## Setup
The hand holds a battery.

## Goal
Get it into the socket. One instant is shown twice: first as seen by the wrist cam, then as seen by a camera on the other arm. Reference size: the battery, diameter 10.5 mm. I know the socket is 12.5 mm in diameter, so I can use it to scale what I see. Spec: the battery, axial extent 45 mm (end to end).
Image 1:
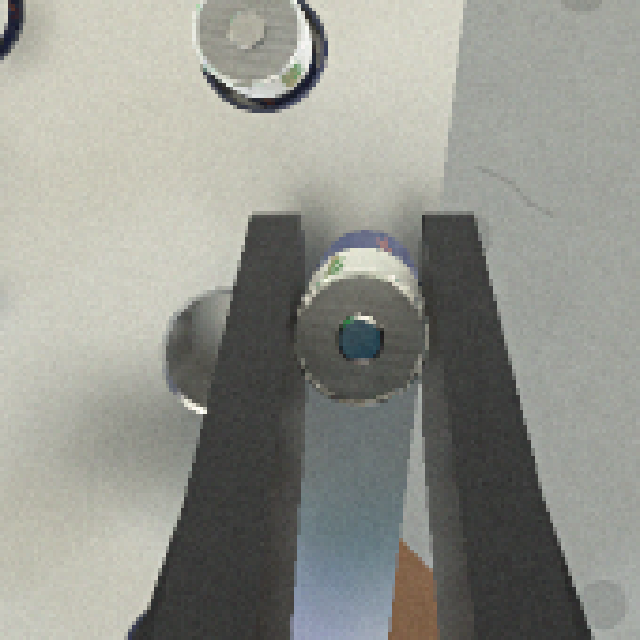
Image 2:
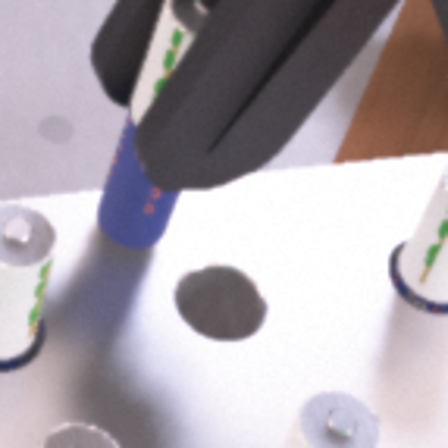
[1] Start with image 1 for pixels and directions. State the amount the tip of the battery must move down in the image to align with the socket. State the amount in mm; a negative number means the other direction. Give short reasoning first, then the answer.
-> Tip at (366, 280), socket at (224, 353)
Gap along the axis ≈ 1.8 mm
Pushed straight in, it lands at (366, 279)
Its miss has a component of 73.4 px up in the image
Scale that way ≈ 9.6 px/mm
Offset = 73.4 / 9.6 = 7.6 mm
=> 7.6
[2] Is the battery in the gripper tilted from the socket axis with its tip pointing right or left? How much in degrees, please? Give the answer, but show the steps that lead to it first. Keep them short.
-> Tip at (366, 280)
30 mm back along its center line: (363, 315)
If it were straight, that would be at (367, 303)
The difference has a component of 4.2 px left
At about 11.79 px/mm, that's 4.2 / 11.79 = 0.4 mm
Its rear end leans asin(0.4 / 30) = 1° that way, so its tip points right
=> Right, 1 degree
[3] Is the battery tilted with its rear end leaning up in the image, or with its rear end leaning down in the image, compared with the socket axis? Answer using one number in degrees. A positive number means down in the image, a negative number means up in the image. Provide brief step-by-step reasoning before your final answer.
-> Tip at (366, 280)
30 mm back along its center line: (363, 315)
If it were straight, that would be at (367, 303)
The difference has a component of 11.8 px down in the image
At about 11.84 px/mm, that's 11.8 / 11.84 = 1.0 mm
Its rear end leans asin(1.0 / 30) = 2° that way, so its tip points up in the image
=> 2
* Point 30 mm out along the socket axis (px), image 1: (194, 391)
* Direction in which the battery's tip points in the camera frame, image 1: [0.00, 0.01, 1.00]
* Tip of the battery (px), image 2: (131, 219)
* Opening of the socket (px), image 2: (220, 301)
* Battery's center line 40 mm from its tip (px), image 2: (200, 31)
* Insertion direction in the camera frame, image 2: [-0.13, 0.68, 0.72]
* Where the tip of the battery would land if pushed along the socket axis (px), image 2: (129, 227)
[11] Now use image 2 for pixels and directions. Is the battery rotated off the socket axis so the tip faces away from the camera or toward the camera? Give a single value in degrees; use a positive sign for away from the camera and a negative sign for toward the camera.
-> -1
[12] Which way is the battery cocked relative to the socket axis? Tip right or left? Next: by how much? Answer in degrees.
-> Left, 2 degrees
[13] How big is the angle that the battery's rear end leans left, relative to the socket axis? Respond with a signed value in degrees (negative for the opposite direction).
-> -2
